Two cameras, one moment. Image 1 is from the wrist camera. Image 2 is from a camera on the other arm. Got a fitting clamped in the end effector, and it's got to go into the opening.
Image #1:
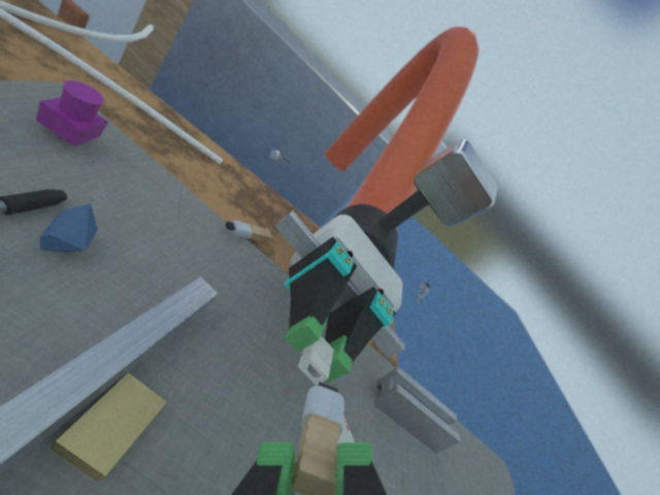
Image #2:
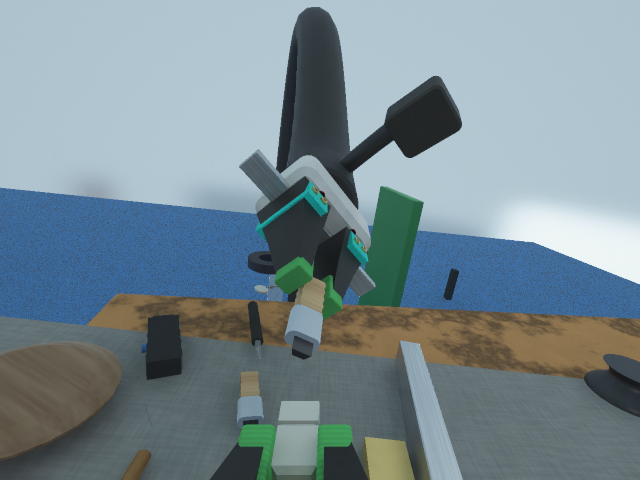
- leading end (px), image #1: (327,388)
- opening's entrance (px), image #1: (313,372)
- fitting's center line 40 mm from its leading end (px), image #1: (315,469)
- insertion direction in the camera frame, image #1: [0.10, -0.34, 0.93]
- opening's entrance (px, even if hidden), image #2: (300,408)
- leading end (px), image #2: (299,355)
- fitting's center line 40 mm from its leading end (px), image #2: (311,290)
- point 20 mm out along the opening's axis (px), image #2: (304,366)
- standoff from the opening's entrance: 16 mm
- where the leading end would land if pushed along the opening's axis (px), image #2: (296,387)
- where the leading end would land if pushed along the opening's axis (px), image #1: (331,363)

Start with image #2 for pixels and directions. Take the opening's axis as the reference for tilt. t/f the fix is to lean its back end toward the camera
false

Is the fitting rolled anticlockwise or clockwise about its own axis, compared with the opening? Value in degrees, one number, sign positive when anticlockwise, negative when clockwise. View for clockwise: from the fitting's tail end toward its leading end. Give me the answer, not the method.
+29

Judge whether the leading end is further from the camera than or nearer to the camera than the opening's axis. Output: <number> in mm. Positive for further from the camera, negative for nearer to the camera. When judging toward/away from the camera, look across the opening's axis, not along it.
-10

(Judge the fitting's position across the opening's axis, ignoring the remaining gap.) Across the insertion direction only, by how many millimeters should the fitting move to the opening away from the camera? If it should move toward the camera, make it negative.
+10 mm

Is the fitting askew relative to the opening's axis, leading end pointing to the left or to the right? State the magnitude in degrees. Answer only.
left, 3°

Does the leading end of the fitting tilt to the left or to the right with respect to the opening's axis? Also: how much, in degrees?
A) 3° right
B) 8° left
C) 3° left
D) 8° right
C

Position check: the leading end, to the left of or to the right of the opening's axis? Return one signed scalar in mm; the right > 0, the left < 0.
-2

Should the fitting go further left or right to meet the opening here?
right

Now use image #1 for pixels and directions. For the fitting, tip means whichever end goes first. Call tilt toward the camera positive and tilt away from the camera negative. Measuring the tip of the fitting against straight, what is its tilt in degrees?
-7°

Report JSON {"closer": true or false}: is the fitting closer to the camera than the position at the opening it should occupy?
{"closer": true}

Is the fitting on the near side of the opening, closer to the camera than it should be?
Yes
